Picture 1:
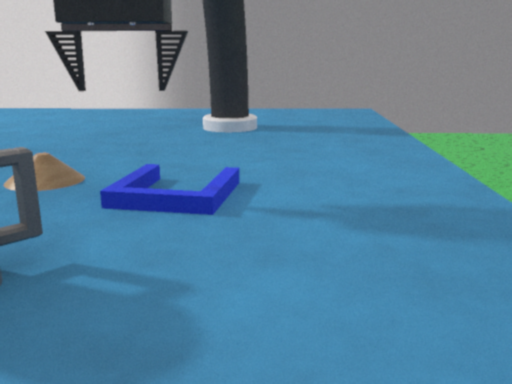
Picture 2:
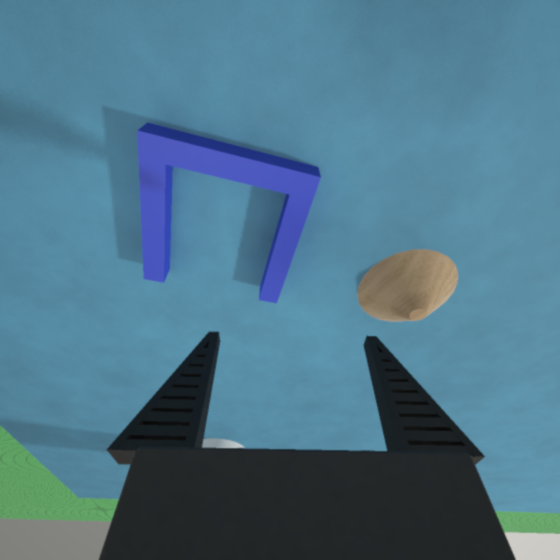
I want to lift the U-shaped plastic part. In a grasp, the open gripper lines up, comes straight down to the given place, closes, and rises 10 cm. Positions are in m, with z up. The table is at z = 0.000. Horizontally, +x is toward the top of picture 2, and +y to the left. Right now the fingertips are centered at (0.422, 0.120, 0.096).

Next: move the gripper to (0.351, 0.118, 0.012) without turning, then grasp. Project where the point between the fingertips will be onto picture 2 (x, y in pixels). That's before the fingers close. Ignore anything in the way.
(289, 311)

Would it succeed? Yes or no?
No
